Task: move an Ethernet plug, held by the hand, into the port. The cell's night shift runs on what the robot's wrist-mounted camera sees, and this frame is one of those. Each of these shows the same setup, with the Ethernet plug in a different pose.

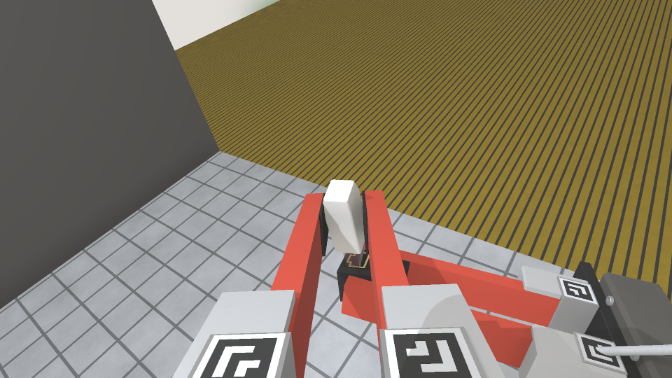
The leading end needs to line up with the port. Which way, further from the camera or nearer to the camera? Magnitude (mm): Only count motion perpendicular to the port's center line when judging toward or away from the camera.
4.5 mm further
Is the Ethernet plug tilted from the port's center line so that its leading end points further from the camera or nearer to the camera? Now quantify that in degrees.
18° further
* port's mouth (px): (359, 259)
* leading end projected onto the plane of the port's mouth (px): (356, 264)

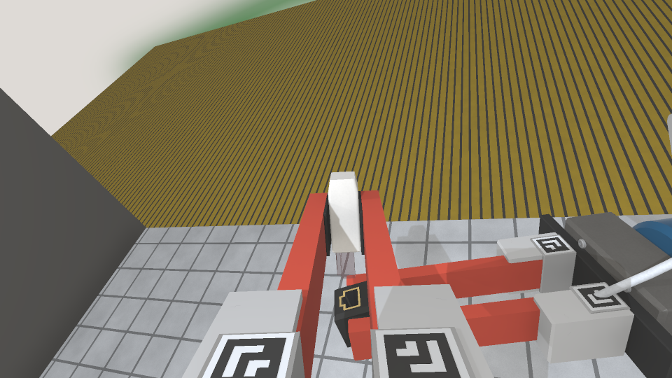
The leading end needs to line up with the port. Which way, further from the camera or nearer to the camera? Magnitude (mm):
1.8 mm further
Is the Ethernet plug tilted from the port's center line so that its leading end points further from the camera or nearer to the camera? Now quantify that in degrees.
6° nearer
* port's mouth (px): (351, 298)
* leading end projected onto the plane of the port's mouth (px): (359, 297)

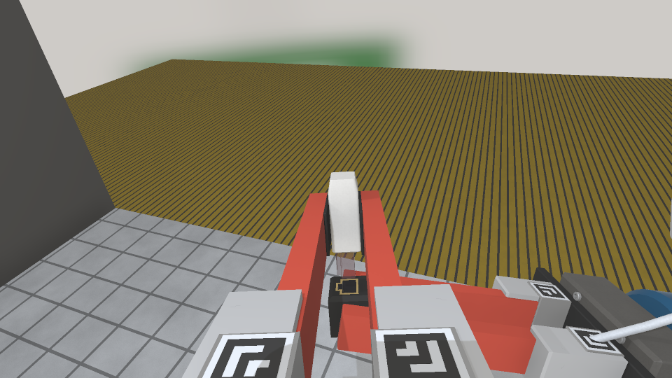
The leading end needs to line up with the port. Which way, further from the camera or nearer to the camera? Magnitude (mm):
0.0 mm
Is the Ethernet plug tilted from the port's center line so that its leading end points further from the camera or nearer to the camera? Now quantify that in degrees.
0°
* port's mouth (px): (349, 286)
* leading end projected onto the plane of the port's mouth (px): (349, 286)
